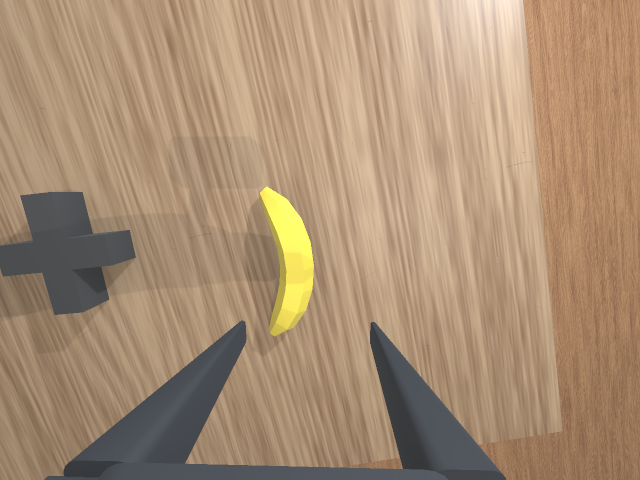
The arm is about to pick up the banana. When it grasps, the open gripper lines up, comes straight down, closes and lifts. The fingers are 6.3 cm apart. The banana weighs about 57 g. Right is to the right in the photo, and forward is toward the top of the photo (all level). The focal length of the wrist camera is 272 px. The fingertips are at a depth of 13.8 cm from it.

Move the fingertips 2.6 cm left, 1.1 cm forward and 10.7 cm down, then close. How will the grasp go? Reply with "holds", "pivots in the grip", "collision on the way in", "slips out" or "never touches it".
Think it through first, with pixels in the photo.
Open fingertips: (252, 259) and (323, 259)
Their height above the table: 0.8 cm
Way in: clear.
The fingers overlap it by 1.8 cm from their tips.
Width at the pads: 3.0 cm
Once gripped, the pads press on it head-on.
Weight: about 57 g
Center of mass: (289, 266), 0.7 cm horizontally from the middle of where it's gripped
The pads can hold that.
Answer: holds
